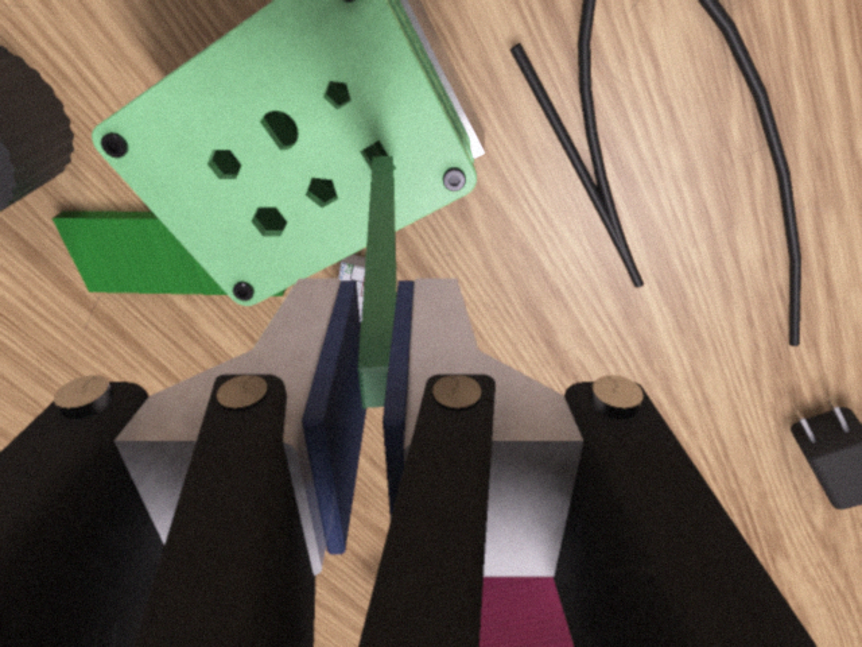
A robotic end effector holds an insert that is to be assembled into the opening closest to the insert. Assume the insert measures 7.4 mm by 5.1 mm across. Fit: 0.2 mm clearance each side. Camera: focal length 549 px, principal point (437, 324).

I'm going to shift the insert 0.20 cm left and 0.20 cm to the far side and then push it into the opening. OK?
No. That move goes the wrong way. Swing the insert's rear end 4° left, pivoting on its tip. Turn it 29° counterclockwise, as seen from its rear end. Move the insert 0.20 cm left and 0.20 cm to the near side. Then guide it straight in.
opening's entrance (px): (378, 160)
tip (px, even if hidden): (383, 170)
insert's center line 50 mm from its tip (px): (381, 275)
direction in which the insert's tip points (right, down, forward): [-0.07, -0.59, 0.80]
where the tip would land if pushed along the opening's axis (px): (383, 170)
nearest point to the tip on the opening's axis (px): (377, 160)
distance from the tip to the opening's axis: 0.28 cm
